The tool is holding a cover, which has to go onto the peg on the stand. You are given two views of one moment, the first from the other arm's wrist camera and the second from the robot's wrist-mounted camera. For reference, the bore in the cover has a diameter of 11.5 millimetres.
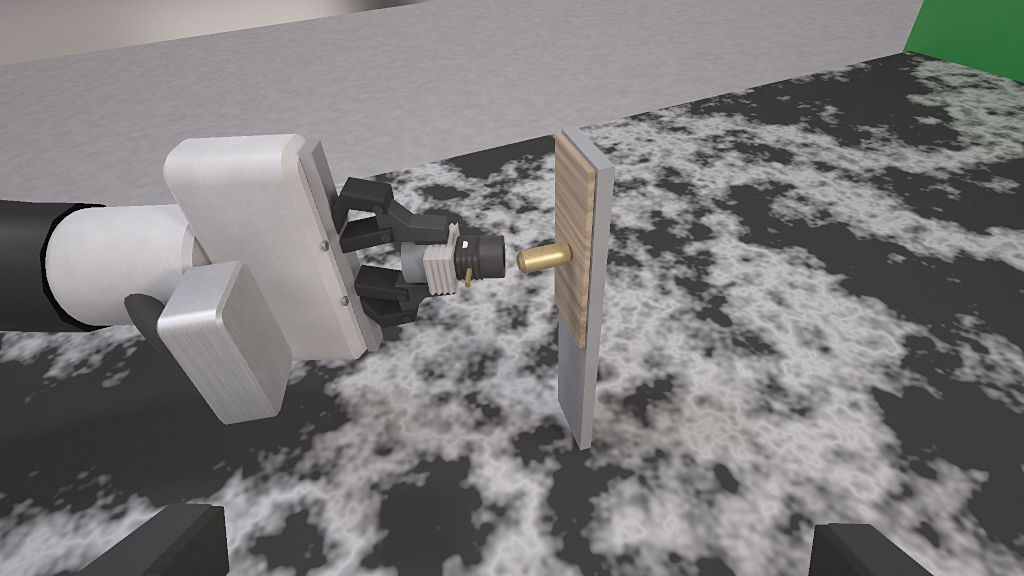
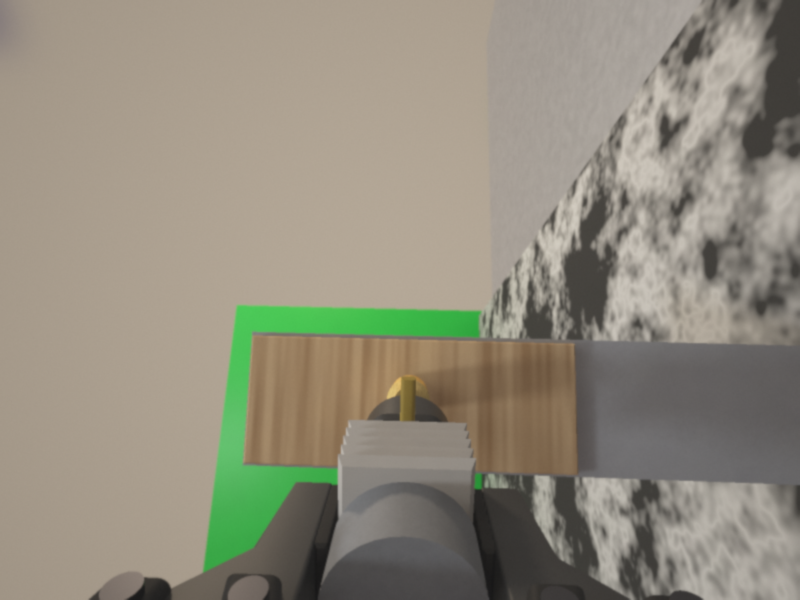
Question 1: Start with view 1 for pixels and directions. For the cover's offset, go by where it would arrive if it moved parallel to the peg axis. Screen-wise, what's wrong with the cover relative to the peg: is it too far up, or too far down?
It's too far up on the screen.
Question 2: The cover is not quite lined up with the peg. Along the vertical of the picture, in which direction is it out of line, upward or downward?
Upward
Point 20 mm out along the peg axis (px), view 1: [477, 272]
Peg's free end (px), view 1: [518, 263]
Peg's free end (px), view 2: [408, 401]
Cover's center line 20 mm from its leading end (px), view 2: [406, 486]
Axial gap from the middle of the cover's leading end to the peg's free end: 5.1 mm
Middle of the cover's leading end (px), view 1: [503, 256]
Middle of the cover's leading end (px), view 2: [407, 435]
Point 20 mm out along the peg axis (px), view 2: [406, 411]
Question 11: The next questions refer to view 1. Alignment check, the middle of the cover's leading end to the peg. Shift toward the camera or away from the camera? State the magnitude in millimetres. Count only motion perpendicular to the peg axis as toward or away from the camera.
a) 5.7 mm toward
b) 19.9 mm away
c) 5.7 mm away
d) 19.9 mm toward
a
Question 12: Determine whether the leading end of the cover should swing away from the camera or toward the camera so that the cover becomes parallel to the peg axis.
Away
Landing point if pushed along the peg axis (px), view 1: [514, 254]
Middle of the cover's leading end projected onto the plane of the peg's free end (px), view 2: [407, 431]
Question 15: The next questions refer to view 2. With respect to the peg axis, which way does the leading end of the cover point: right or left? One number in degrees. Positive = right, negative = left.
0
